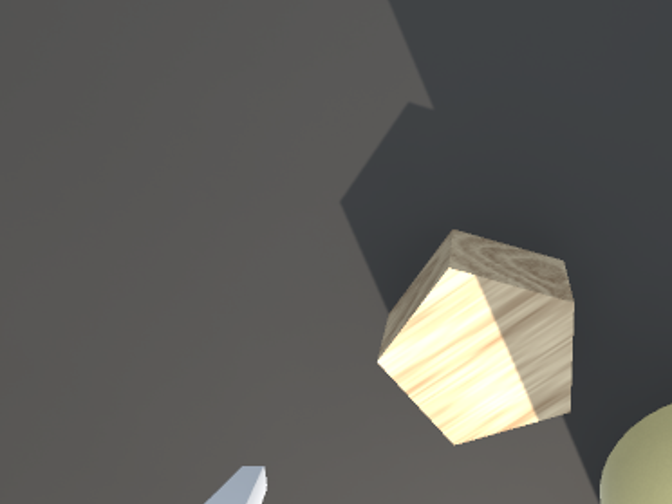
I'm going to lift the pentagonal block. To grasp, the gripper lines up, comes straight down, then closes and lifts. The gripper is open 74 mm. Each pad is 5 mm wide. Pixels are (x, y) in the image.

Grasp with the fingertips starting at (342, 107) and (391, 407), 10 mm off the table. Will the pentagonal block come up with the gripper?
No
